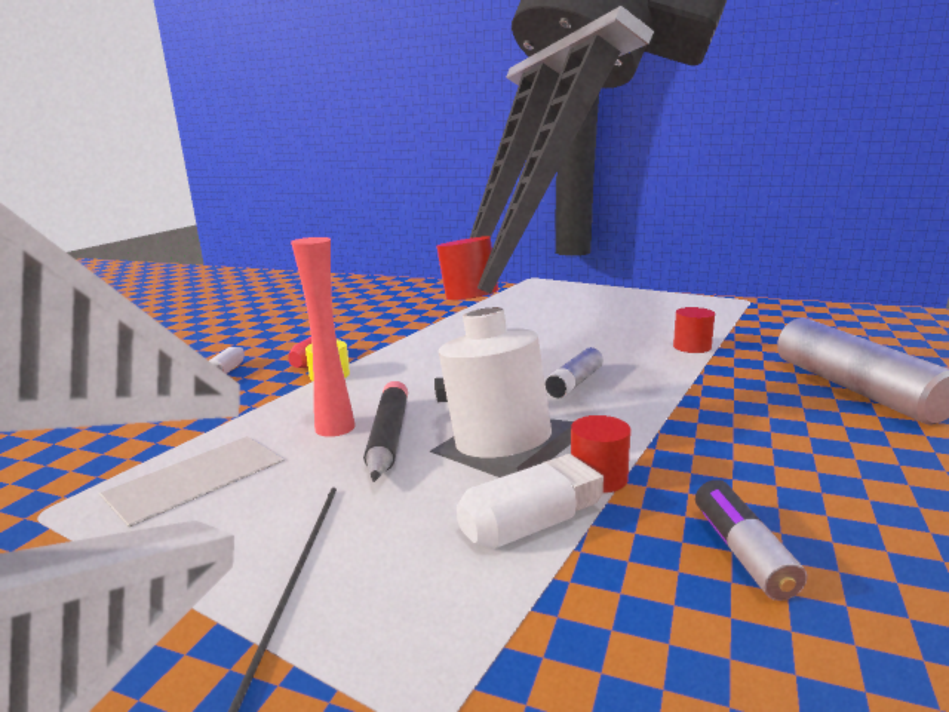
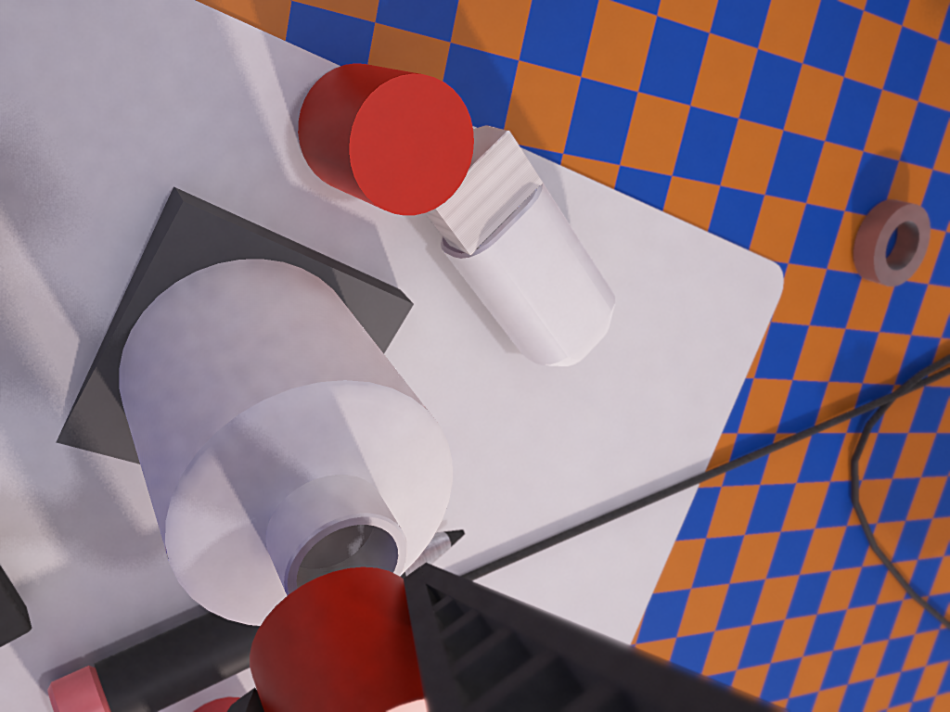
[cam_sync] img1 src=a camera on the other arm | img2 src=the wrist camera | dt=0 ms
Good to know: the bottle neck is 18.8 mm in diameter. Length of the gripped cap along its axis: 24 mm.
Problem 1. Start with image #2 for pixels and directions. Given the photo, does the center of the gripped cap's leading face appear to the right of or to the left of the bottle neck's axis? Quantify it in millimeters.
Left, 5.6 mm
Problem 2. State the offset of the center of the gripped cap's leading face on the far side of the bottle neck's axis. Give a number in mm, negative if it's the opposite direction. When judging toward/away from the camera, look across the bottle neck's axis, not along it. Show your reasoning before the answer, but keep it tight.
Image #2: leading end at (336,636), bottle neck at (348,568)
Image #1: leading end at (472,294), bottle neck at (483,312)
Let g be the gap along the axis, d the offset away from image #2's camera, and s the offset to the right in image #2
s ≈ -5.6 mm
In image #2 it looks 7.4 mm out along the axis: 0.71 g + 0.71 d + 0.02 s = 7.4
In image #1 it looks 8.8 mm out along the axis: 0.98 g - 0.03 d - 0.18 s = 8.8
Solving: g = 8.0 mm, d = 2.6 mm
=> 2.6
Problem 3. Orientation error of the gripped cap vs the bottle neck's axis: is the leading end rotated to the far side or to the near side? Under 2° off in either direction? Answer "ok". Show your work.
Leading end at (336,636)
10 mm back along its center line: (361,689)
If it were straight, that would be at (361,689)
The difference has a component of 0.0 px to the far side
At about 4.97 px/mm, that's 0.0 / 4.97 = 0.0 mm
Its rear end leans asin(0.0 / 10) = 0° that way
=> ok
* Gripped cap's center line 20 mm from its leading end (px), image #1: (464,250)
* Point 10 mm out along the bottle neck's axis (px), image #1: (479,290)
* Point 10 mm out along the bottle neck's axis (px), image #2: (372,614)
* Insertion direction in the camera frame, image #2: [-0.43, -0.46, 0.78]
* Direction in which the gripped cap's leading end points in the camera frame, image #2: [-0.43, -0.46, 0.78]
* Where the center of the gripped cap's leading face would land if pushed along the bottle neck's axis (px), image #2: (318,598)
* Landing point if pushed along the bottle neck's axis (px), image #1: (475,311)
